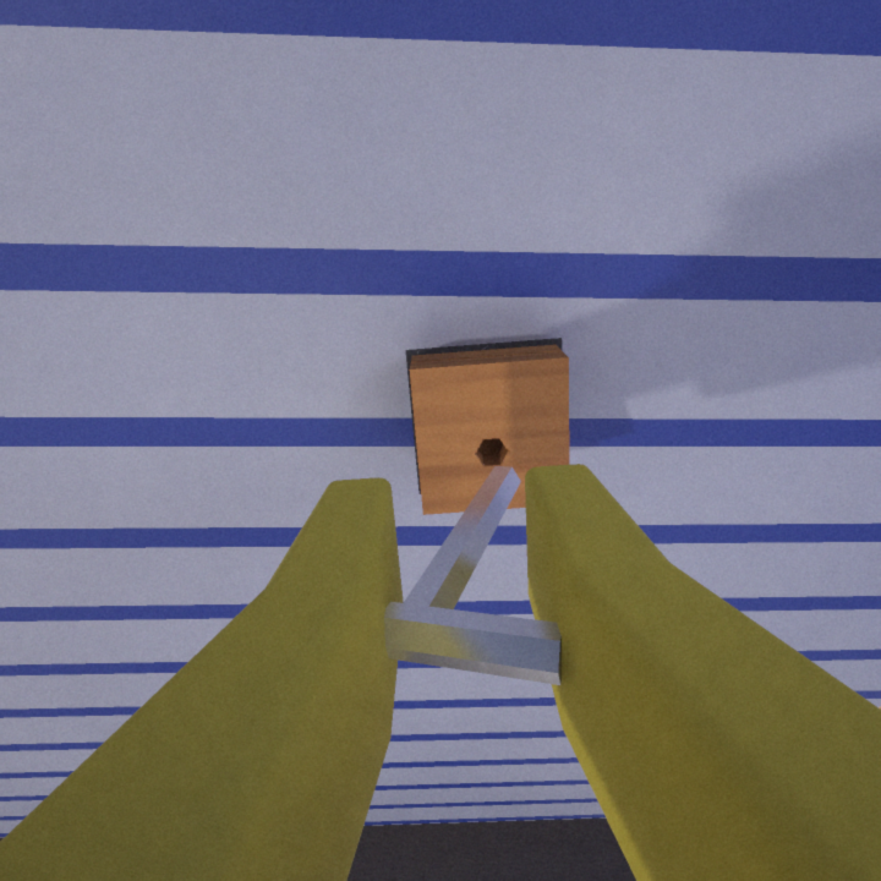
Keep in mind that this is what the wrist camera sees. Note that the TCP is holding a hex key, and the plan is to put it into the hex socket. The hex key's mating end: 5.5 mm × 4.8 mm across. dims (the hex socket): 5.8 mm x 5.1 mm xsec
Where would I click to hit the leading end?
[504, 479]
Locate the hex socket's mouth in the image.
[492, 452]
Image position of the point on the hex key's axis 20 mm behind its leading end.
[471, 534]
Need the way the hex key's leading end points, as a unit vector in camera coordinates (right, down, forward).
[0.31, -0.31, 0.90]
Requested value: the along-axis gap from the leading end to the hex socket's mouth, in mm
12.6
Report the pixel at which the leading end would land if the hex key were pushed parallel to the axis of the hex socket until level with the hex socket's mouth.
[497, 452]
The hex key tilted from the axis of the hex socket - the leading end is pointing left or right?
Right
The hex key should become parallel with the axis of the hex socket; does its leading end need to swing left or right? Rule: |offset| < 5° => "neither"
Left
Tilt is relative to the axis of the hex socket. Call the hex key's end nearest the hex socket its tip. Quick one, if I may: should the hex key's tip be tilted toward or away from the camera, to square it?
Toward
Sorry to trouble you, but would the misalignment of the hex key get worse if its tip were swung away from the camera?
Yes
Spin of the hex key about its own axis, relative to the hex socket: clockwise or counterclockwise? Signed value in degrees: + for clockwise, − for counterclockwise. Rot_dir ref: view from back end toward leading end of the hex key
0
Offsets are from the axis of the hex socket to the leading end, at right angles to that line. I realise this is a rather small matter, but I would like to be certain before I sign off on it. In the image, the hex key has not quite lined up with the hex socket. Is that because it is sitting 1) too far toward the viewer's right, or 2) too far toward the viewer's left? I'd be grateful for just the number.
1
